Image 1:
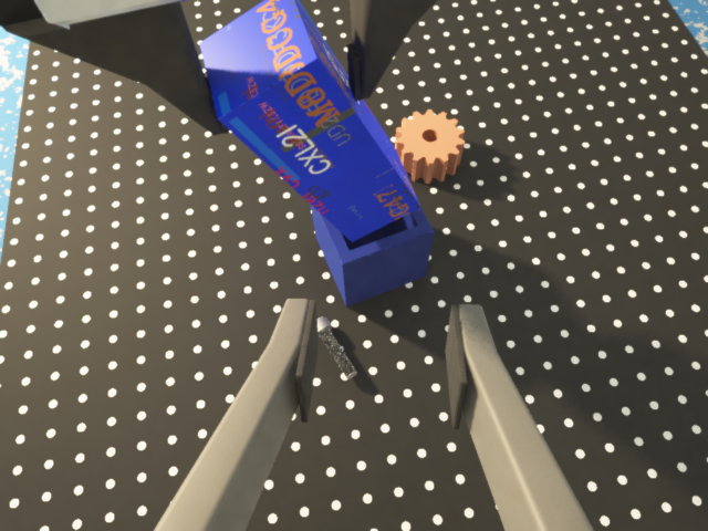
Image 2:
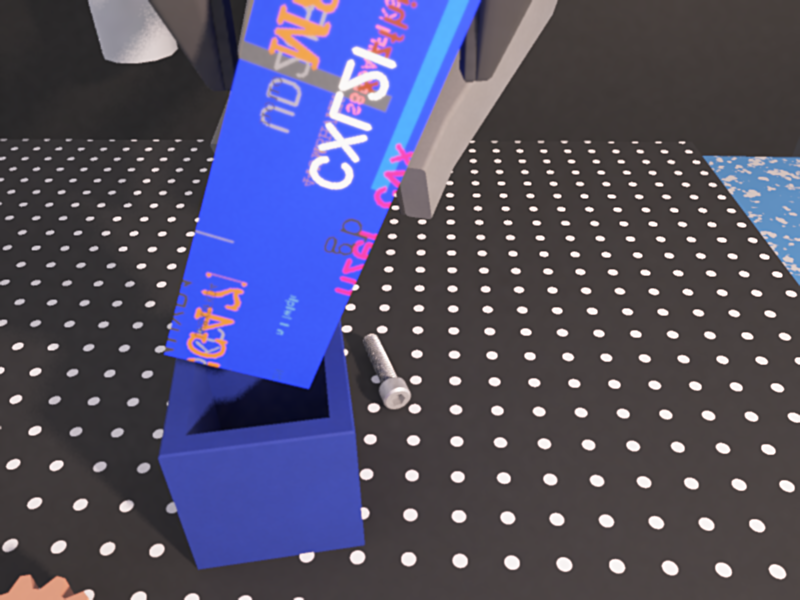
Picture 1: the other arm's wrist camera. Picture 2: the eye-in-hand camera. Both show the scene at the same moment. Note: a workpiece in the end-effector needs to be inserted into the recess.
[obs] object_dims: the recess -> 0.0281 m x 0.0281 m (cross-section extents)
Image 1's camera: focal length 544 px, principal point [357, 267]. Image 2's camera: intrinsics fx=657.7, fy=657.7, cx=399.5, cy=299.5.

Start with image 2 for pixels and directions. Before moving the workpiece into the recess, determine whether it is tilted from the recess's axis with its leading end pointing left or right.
Left
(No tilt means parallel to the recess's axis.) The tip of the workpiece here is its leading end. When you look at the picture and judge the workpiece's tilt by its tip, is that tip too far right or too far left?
The tip is too far left.
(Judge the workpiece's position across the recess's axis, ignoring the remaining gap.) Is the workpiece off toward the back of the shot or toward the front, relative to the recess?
Toward the back
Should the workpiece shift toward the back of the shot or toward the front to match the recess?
Toward the front
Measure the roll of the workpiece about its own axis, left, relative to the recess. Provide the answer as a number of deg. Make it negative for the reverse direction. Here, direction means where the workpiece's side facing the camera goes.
+5
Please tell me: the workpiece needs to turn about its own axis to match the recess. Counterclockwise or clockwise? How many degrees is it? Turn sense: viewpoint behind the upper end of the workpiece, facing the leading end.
Counterclockwise, 5 deg
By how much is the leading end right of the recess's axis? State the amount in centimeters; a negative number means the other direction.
-0.04
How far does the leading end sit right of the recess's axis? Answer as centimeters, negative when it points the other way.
-0.04
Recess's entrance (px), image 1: [369, 209]
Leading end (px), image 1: [374, 194]
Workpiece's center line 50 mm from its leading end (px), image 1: [309, 116]
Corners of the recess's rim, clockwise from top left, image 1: [322, 193], [388, 170], [418, 225], [349, 250]
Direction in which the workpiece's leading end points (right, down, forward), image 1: [0.39, 0.33, 0.86]
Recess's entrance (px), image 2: [259, 377]
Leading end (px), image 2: [247, 326]
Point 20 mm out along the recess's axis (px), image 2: [244, 302]
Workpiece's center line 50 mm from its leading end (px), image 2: [323, 103]
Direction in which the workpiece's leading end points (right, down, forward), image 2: [-0.38, 0.75, 0.54]
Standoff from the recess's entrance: 1.23 cm
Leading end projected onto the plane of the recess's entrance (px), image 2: [256, 370]
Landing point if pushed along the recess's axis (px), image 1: [373, 213]
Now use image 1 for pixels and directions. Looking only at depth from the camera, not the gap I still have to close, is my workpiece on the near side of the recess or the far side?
It's on the near side.
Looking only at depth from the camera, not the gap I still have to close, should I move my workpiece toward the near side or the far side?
Toward the far side.
